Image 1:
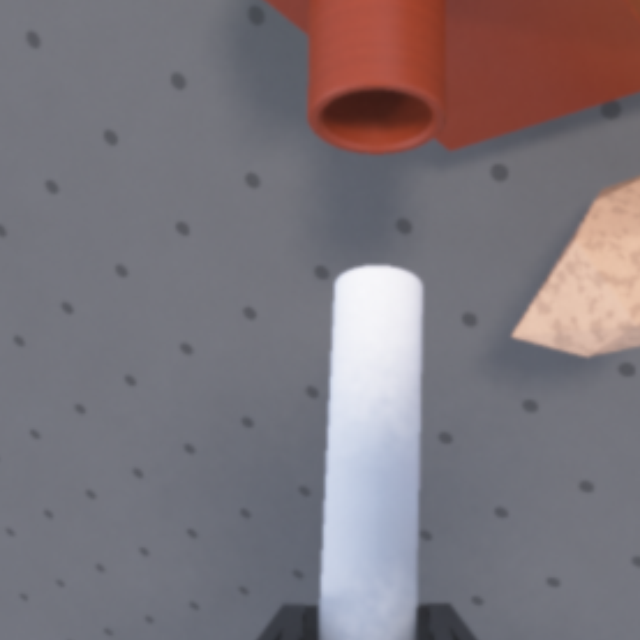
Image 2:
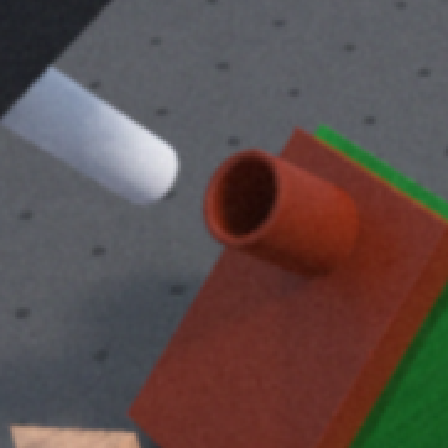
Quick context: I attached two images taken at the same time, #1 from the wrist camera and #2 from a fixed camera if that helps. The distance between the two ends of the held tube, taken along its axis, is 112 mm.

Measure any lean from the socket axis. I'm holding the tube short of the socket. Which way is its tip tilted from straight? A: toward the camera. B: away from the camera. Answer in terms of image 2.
B

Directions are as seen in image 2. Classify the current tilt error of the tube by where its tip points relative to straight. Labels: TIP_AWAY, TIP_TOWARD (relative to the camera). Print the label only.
TIP_AWAY

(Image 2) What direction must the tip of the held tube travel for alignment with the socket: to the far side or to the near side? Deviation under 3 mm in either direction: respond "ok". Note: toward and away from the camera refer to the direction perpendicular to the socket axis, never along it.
ok

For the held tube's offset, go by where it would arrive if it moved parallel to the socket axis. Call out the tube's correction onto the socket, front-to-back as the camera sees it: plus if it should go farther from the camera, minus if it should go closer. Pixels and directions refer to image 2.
-2.3 mm

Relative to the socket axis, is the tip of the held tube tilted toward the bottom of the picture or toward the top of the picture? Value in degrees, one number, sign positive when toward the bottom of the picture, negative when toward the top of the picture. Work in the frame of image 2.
6

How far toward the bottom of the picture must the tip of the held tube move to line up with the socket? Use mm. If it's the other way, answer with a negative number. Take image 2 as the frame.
-2.9

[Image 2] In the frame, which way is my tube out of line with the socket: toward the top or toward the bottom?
bottom
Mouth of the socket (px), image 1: (377, 121)
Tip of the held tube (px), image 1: (378, 287)
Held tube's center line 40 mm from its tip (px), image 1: (369, 556)
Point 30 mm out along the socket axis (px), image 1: (376, 318)
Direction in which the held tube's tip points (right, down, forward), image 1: [0.04, -0.96, 0.29]
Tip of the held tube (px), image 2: (148, 172)
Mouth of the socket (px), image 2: (241, 197)
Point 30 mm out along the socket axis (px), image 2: (142, 152)
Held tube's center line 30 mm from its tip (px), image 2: (49, 110)
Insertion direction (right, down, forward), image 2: [0.58, 0.33, 0.74]
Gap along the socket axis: 24.0 mm
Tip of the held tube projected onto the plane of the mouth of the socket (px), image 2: (227, 207)
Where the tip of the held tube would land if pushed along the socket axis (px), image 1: (379, 134)

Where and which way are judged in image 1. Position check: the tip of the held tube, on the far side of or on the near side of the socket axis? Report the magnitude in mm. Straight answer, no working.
Far side, 3.7 mm
